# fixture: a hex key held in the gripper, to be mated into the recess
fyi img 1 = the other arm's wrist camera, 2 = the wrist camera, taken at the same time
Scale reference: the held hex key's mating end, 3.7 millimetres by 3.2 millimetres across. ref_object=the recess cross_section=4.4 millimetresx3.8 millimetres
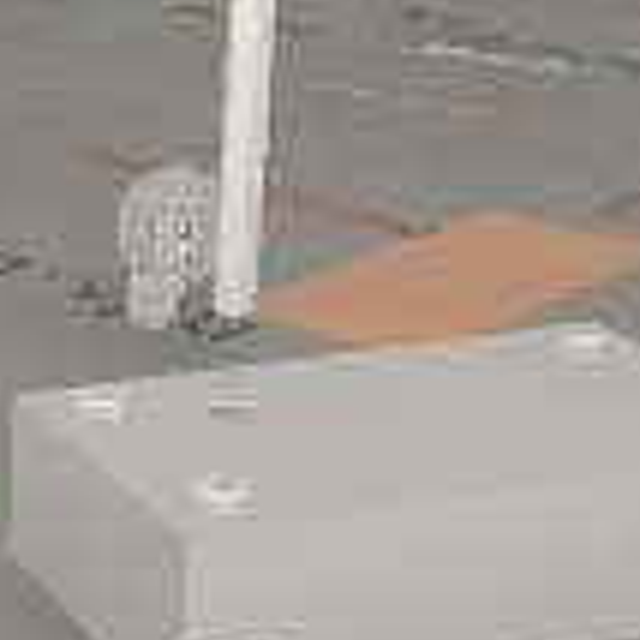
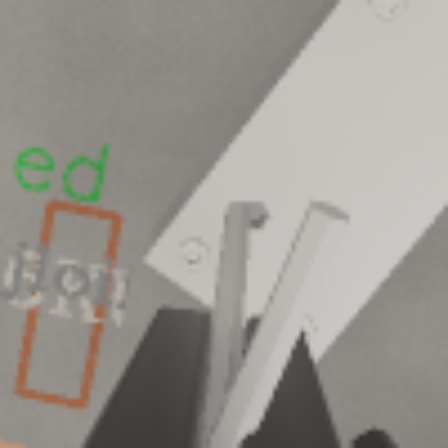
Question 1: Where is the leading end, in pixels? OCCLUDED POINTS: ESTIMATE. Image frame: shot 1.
(232,312)
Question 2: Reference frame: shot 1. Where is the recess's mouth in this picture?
(234,409)
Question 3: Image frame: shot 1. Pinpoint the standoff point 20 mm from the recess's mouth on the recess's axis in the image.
(249,173)
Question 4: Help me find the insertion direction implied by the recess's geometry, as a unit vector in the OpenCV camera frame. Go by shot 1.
[0.00, 0.95, 0.32]
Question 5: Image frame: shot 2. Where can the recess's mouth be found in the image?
(253,215)
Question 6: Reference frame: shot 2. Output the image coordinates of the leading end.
(238,211)
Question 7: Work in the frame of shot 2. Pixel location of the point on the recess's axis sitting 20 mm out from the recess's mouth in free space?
(250,262)
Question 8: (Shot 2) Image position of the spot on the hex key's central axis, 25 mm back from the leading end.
(232,273)
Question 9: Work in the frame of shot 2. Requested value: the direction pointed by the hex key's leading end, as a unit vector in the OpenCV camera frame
[0.07, -0.25, 0.97]
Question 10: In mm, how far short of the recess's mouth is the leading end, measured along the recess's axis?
7.2 mm
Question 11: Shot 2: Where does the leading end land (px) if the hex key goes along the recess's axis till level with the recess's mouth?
(239,196)
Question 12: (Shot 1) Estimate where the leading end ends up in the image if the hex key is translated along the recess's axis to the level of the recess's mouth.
(227,394)
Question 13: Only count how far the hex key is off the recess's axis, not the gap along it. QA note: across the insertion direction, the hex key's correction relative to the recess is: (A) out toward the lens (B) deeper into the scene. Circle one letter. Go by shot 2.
B
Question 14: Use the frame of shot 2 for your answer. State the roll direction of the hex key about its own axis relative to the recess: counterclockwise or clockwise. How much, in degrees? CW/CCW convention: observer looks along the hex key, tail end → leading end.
Can't tell exactly from this view: somewhere between 3° counterclockwise and 48° counterclockwise. A closer look or another angle would help.
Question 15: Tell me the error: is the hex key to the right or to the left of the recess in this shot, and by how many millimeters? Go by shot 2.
To the left, 2.2 millimeters
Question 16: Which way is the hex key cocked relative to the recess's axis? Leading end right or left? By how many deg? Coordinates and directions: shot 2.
0°
